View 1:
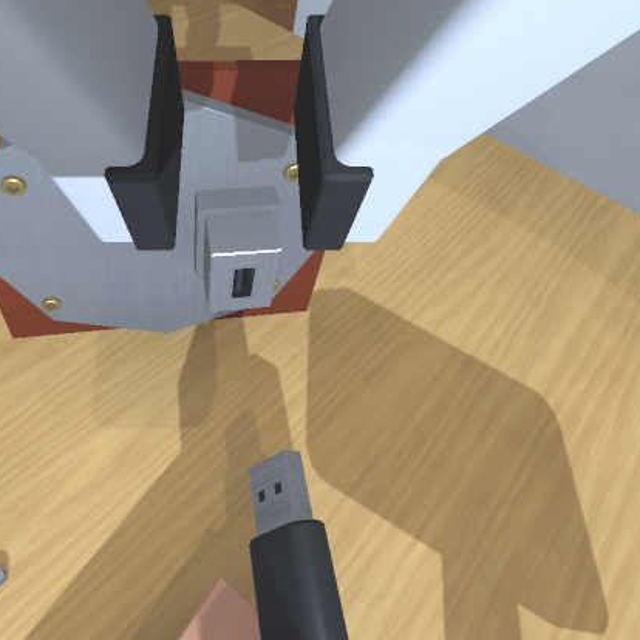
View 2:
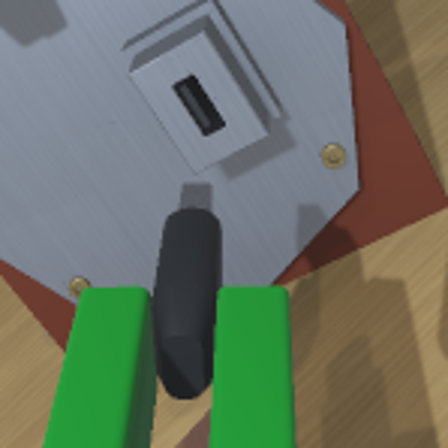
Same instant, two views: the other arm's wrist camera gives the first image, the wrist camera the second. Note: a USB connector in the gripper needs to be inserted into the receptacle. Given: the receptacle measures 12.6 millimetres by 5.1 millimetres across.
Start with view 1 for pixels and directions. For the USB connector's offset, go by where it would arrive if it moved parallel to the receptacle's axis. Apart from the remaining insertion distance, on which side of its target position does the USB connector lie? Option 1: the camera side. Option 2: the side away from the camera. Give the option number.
2
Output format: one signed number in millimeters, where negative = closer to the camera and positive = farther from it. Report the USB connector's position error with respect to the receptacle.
3.3
